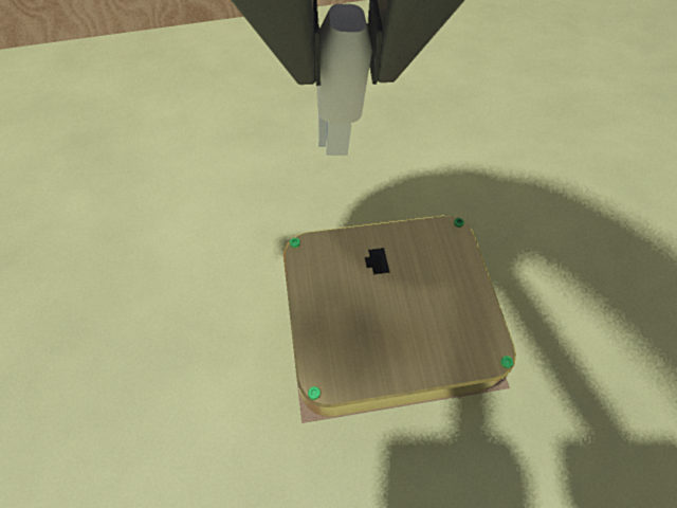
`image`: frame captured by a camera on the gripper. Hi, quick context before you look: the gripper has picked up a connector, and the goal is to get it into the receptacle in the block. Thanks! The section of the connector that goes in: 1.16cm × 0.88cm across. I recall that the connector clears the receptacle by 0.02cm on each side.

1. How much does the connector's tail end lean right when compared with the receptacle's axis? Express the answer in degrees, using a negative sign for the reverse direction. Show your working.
Leading end at [335, 141]
30 mm back along its center line: [343, 58]
If it were straight, that would be at [337, 57]
The difference has a component of 6.6 px right
At about 3.94 px/mm, that's 6.6 / 3.94 = 1.7 mm
Its tail end leans asin(1.7 / 30) = 3° that way, so its leading end points left
So: +3
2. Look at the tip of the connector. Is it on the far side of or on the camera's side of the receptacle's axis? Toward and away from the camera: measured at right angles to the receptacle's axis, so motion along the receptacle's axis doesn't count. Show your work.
Leading end at [335, 141], receptacle at [378, 260]
Gap along the axis ≈ 55.1 mm
Pushed straight in, it lands at [333, 235]
Its miss has a component of 20.8 px away from the camera
Scale that way ≈ 2.08 px/mm
Offset = 20.8 / 2.08 = 10.0 mm
So: far side
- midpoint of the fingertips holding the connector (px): [344, 64]
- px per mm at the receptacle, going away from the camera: 2.1
